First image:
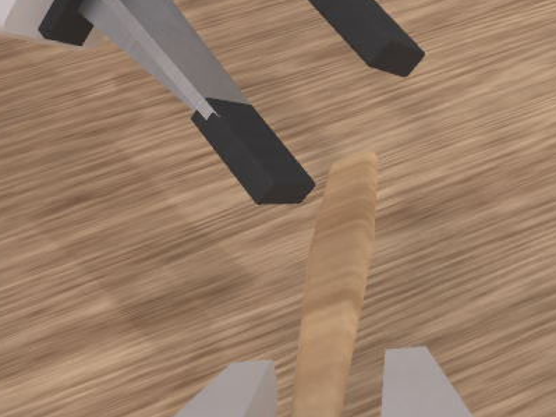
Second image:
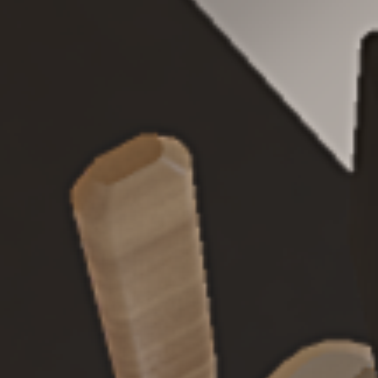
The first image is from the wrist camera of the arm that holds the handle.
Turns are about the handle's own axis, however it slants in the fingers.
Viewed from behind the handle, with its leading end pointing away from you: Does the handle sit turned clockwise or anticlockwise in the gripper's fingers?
anticlockwise
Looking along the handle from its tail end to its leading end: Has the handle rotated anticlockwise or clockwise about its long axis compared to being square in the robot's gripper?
anticlockwise
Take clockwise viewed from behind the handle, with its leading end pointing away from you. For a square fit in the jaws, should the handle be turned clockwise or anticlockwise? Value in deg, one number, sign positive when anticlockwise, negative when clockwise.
-16.0
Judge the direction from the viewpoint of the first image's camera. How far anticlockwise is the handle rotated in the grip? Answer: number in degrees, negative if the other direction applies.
16.0
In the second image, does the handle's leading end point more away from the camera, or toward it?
toward
